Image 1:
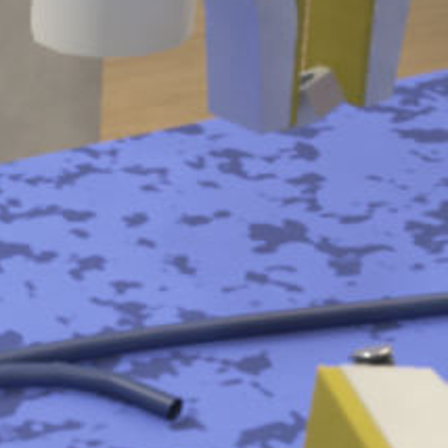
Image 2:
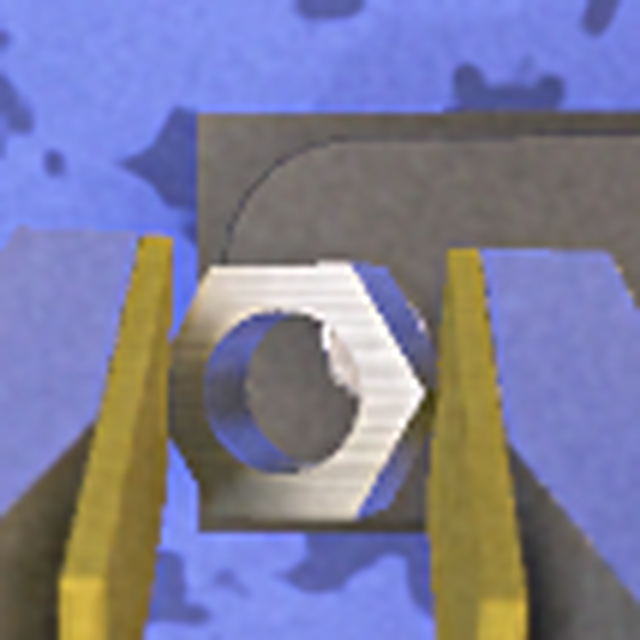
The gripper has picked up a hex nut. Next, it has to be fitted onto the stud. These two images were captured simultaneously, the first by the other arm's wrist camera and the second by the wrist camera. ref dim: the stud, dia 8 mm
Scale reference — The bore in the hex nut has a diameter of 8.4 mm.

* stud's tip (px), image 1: (371, 349)
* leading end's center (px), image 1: (308, 116)
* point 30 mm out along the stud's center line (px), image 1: (344, 197)
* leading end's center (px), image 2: (320, 386)
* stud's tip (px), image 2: (378, 348)
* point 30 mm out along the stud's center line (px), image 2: (393, 373)
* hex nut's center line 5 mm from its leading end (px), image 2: (291, 390)
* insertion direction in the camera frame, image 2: [0.06, -0.04, 1.00]
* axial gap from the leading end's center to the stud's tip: 46.5 mm
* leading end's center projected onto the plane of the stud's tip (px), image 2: (317, 343)
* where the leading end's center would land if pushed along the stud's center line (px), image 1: (352, 355)
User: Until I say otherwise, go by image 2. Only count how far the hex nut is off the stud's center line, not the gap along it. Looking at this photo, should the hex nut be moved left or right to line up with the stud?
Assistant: It should be moved right.
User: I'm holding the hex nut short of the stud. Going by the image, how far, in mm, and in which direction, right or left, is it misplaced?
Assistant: 4.5 mm, left
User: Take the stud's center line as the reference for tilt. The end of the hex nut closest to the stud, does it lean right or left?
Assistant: It leans right.
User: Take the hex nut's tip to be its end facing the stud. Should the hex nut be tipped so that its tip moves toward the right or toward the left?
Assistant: Its tip should move toward the left.
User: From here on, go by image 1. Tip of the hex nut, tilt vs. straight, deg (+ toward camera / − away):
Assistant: -11°
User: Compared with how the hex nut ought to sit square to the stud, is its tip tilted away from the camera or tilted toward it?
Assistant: Away from the camera
